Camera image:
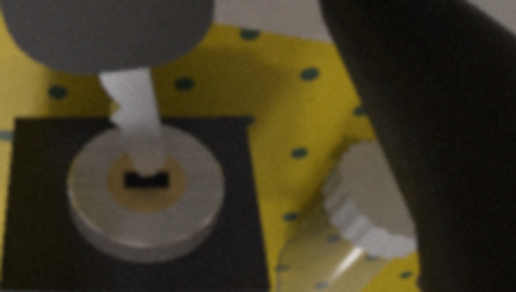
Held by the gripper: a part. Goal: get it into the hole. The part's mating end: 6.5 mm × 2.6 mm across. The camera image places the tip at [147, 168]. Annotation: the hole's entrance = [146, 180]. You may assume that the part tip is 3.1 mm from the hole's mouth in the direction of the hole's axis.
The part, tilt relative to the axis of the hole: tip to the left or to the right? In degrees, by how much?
10° right
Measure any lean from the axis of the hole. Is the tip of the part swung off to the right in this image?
Yes.
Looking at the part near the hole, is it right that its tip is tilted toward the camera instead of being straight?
No
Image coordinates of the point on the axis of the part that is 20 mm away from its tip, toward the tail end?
[127, 83]
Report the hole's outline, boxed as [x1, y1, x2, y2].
[122, 171, 170, 189]
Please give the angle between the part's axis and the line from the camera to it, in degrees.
35
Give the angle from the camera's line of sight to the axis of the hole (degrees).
37
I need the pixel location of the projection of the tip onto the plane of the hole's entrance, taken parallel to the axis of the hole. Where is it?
[146, 180]
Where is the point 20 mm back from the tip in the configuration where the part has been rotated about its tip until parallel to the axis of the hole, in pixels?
[152, 77]
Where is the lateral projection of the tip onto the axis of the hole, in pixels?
[147, 167]
